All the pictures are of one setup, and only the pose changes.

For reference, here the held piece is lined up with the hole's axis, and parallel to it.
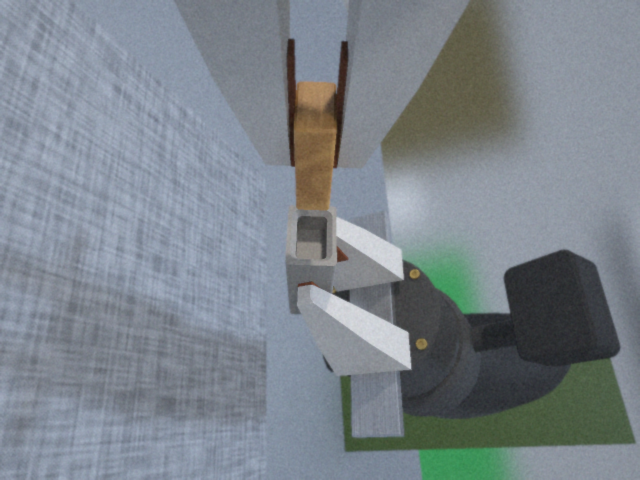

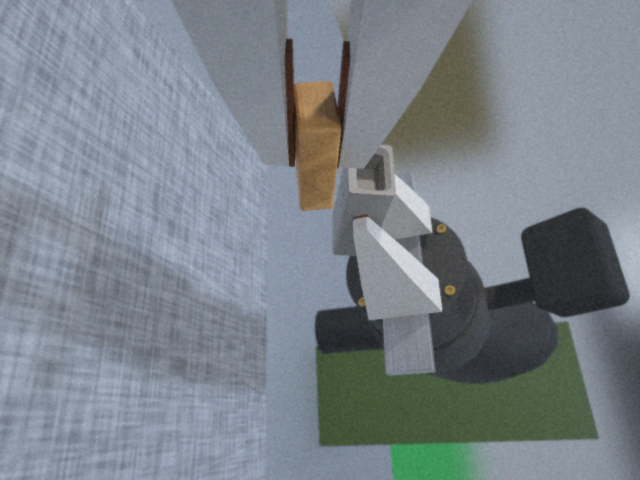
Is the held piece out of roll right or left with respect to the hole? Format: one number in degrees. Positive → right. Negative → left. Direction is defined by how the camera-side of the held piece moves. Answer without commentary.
8
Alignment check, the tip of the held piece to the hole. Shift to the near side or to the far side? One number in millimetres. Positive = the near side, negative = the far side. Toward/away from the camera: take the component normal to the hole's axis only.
-30
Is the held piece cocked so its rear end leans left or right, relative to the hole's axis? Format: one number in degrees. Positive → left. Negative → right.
4
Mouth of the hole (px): (371, 168)
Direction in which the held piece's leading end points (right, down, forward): [-0.03, 0.49, 0.87]

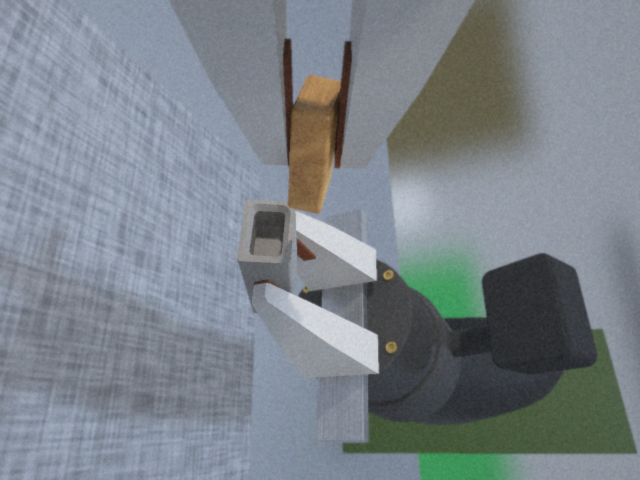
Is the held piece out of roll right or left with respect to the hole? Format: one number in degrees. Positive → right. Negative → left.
-11
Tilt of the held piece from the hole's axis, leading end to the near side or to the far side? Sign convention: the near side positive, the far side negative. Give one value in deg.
9
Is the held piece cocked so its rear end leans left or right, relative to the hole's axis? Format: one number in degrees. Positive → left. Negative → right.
-4
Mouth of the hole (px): (267, 230)
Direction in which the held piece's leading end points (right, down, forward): [-0.09, 0.62, 0.78]

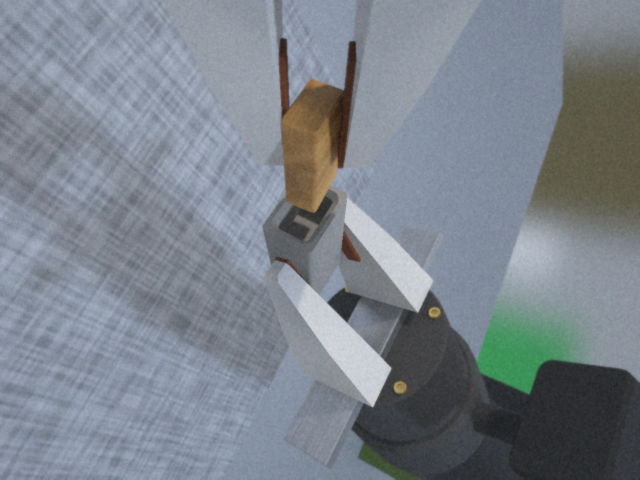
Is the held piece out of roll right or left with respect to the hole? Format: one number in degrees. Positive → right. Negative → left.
4
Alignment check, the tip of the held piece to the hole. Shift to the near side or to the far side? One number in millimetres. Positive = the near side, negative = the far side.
3
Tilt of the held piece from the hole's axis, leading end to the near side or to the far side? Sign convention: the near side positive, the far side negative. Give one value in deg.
2
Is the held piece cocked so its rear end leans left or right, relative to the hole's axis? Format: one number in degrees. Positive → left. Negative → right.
-1
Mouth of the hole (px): (305, 210)
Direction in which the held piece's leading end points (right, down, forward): [-0.03, 0.49, 0.87]

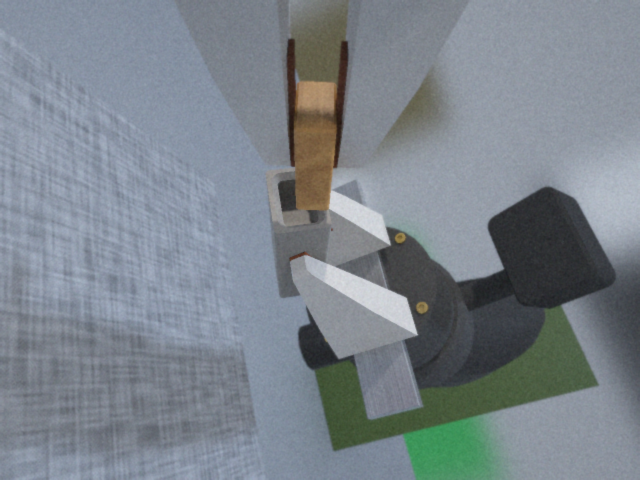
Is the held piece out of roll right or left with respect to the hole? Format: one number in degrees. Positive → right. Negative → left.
-11
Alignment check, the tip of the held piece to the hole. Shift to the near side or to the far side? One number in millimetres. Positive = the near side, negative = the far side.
-1
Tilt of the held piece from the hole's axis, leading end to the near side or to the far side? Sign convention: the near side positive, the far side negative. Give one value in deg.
-1
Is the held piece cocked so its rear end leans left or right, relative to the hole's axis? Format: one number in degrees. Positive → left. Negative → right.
1
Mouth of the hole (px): (297, 197)
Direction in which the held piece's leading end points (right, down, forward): [-0.03, 0.49, 0.87]

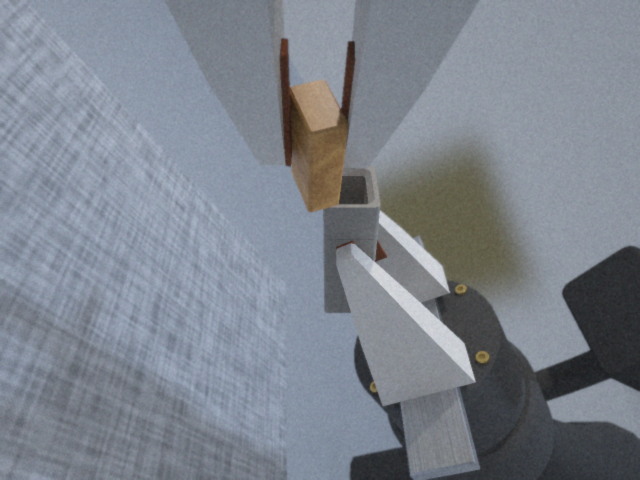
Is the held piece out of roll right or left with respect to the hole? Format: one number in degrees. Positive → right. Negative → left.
21
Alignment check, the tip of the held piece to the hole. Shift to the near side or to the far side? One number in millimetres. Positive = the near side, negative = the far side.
-10
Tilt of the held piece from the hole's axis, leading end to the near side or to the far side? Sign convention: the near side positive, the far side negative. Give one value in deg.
-20
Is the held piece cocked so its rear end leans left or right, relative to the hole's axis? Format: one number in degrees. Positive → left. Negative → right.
-3
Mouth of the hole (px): (350, 185)
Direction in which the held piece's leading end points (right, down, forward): [-0.03, 0.49, 0.87]

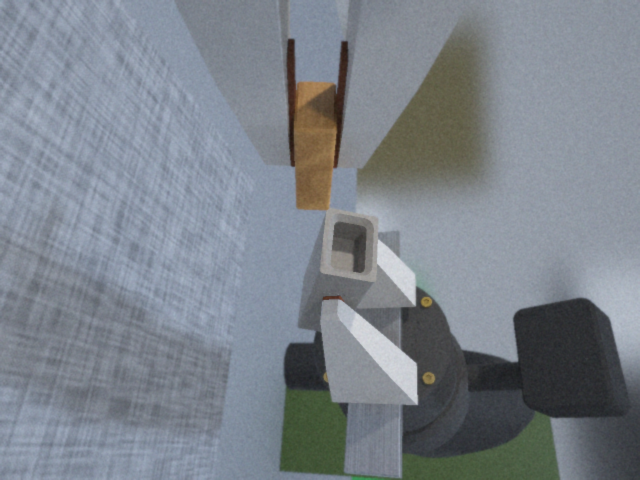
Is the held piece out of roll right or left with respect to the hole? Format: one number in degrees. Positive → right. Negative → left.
5
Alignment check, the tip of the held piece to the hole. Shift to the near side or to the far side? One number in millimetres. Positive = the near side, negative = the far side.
5
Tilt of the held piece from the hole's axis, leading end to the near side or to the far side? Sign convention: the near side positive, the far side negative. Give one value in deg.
-4
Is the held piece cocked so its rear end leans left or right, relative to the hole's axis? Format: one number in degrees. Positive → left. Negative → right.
8
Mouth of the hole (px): (350, 243)
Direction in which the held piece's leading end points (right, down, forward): [-0.03, 0.49, 0.87]

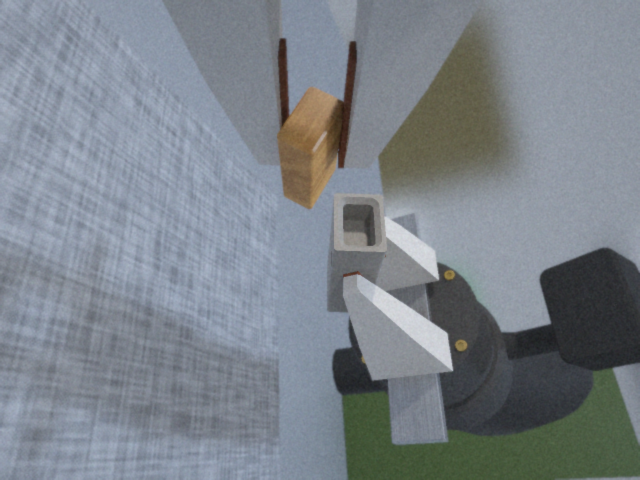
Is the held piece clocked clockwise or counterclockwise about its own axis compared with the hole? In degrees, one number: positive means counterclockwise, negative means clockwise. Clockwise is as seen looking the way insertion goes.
-27
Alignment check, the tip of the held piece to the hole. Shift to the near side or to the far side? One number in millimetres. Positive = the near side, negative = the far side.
-3
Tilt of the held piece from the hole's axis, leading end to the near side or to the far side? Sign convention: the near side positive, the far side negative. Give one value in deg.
-14
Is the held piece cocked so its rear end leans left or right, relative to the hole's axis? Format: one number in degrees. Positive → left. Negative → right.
-1
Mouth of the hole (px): (359, 221)
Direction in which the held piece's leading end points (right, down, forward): [-0.03, 0.32, 0.95]
